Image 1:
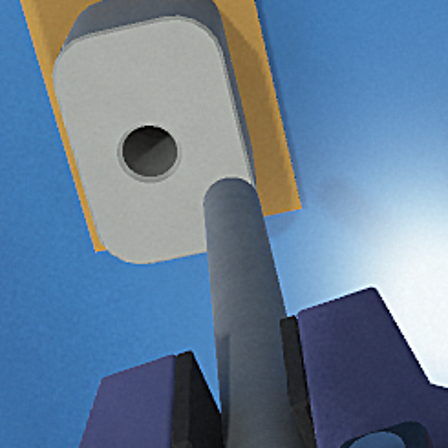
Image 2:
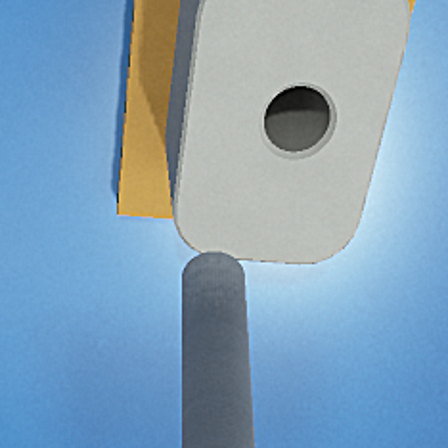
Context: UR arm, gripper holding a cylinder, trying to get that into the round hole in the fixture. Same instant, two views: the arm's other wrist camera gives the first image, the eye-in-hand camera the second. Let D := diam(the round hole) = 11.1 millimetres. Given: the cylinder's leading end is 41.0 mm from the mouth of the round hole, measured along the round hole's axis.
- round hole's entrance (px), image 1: (149, 153)
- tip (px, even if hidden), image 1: (231, 201)
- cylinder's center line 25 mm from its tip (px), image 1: (241, 265)
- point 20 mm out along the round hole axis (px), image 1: (143, 194)
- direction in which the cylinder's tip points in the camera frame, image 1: [-0.03, -0.23, 0.97]
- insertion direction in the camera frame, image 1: [0.01, -0.30, 0.95]
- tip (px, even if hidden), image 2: (213, 274)
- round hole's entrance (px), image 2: (297, 122)
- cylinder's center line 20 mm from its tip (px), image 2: (215, 366)
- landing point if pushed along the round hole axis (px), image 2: (193, 140)
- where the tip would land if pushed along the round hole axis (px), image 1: (226, 113)
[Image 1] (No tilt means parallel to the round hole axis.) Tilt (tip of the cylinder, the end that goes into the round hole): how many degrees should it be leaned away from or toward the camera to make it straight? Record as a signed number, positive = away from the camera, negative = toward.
-5°
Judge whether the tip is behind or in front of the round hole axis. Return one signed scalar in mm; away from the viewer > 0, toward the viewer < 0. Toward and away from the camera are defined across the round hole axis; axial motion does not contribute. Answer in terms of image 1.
-9
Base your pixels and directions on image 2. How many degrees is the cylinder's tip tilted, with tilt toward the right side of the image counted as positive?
4°
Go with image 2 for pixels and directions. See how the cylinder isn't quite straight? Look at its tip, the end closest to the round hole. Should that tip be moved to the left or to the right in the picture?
Left
